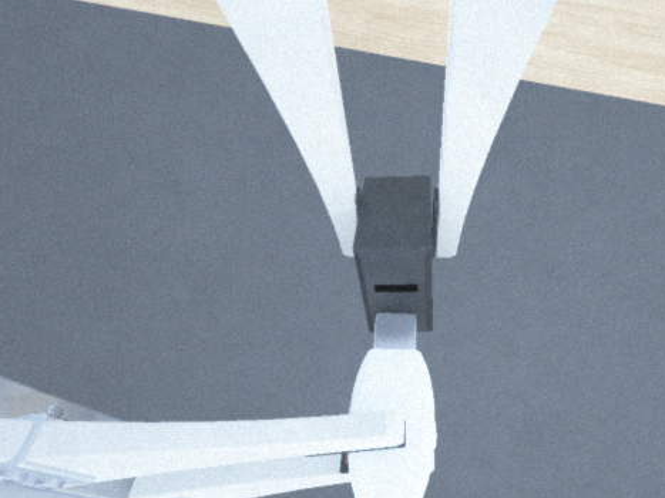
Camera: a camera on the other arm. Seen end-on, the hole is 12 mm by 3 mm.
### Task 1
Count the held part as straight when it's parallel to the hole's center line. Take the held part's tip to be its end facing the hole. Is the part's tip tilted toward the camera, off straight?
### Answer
Yes.
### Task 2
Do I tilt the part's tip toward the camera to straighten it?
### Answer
No.
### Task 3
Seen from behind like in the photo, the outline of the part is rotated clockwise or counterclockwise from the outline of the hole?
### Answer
clockwise
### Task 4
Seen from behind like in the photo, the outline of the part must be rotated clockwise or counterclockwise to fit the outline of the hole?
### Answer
counterclockwise
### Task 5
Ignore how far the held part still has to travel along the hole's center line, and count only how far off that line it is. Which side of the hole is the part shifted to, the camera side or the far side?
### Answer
The far side, 10.3 mm.
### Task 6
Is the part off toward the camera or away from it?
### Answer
away
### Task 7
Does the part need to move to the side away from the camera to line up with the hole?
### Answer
No
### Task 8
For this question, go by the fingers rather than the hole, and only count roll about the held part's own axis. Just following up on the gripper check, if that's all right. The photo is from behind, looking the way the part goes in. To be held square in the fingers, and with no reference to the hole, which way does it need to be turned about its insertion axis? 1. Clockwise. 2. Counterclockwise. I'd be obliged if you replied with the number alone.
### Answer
2
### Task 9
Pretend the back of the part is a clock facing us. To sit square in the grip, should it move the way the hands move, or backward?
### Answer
It should move backward, 22°.
